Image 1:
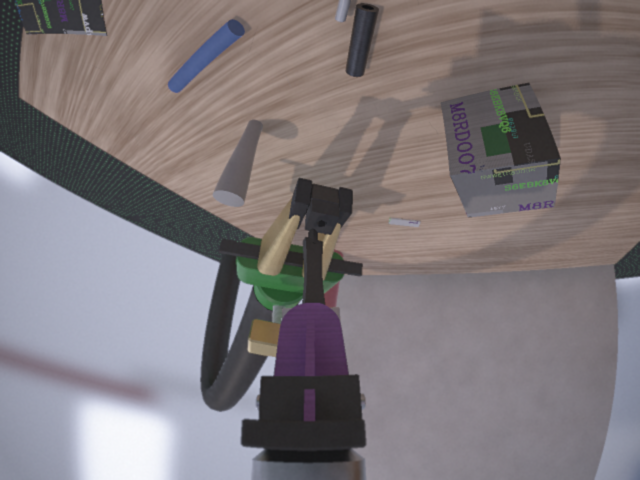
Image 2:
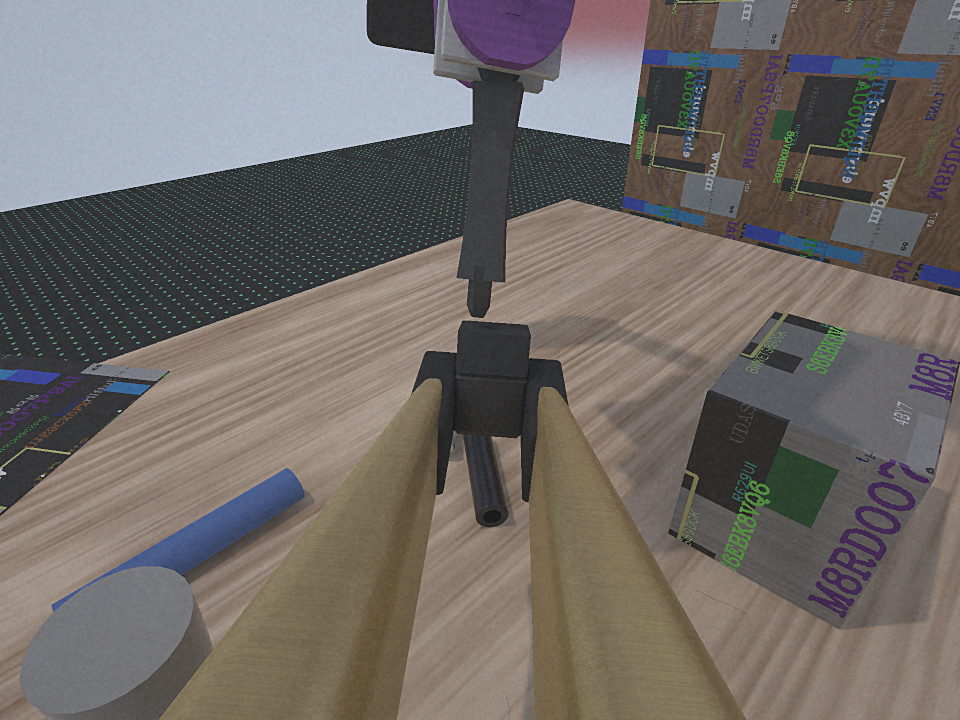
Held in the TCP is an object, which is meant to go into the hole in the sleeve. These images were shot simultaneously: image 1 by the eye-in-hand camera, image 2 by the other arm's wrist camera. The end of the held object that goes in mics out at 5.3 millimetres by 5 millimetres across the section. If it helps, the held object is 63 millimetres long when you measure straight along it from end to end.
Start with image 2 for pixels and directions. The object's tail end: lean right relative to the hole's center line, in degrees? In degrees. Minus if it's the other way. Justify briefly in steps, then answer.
Tip at (477, 317)
50 mm back along its center line: (499, 76)
If it were straight, that would be at (493, 70)
The difference has a component of 5.9 px right
At about 4.91 px/mm, that's 5.9 / 4.91 = 1.2 mm
Its tail end leans asin(1.2 / 50) = 1° that way, so its tip points left
Final answer: 1
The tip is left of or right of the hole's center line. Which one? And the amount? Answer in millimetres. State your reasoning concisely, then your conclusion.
Tip at (477, 317), hole at (494, 327)
Gap along the axis ≈ 2.7 mm
Pushed straight in, it lands at (476, 329)
Its miss has a component of 17.7 px left
Scale that way ≈ 4.41 px/mm
Offset = 17.7 / 4.41 = 4.0 mm
Final answer: 4.0 mm left
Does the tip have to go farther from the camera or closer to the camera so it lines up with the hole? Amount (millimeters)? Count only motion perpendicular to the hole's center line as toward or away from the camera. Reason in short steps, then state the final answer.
Image 2: tip at (477, 317), hole at (494, 327)
Image 1: tip at (312, 230), hole at (321, 223)
Let g be the gap along the axis, d the offset away from image 2's camera, and s the offset to the right in image 2
s ≈ -4.0 mm
In image 2 it looks 2.1 mm out along the axis: 0.99 g + 0.17 d = 2.1
In image 1 it looks 3.5 mm out along the axis: 0.74 g - 0.65 d + 0.16 s = 3.5
Solving: g = 2.7 mm, d = -3.3 mm
Final answer: 3.3 mm farther
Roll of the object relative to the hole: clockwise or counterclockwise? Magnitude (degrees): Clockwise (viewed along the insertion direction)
9 degrees clockwise
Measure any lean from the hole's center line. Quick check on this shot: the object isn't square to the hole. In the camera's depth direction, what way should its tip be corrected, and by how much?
Away from the camera, 3°
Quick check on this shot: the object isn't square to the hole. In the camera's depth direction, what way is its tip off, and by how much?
Toward the camera, 3°
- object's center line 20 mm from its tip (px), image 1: (313, 259)
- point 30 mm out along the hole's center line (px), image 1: (320, 270)
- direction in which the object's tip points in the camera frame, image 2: [-0.09, 0.98, 0.17]
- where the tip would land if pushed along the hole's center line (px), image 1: (313, 226)
